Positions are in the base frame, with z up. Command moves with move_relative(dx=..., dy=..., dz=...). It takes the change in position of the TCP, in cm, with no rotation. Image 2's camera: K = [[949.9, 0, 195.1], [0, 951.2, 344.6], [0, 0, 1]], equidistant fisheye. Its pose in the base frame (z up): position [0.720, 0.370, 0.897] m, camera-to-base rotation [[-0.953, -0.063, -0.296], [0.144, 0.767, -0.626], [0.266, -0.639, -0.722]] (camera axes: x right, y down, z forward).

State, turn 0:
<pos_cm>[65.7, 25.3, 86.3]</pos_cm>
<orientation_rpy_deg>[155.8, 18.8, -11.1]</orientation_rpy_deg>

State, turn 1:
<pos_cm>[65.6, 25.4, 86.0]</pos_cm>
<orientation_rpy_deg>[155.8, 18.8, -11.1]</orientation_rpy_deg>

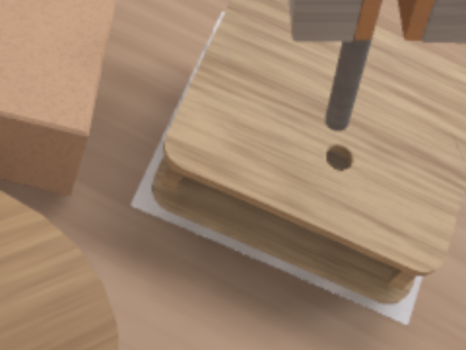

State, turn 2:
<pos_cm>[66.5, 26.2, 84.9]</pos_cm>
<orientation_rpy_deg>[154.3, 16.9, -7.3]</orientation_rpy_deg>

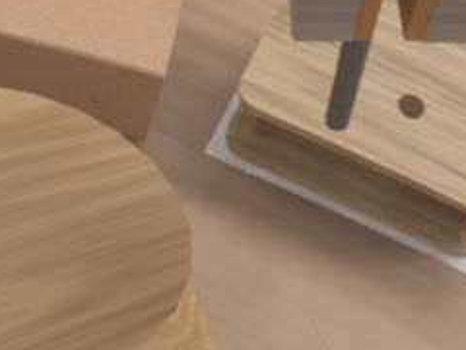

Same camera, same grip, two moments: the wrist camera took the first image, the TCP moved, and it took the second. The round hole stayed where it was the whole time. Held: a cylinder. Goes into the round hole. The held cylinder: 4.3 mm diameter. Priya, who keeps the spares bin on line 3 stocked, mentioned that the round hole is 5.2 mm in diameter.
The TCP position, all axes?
[66.5, 26.2, 84.9]

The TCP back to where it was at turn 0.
move_relative(dx=-0.8, dy=-0.9, dz=1.4)
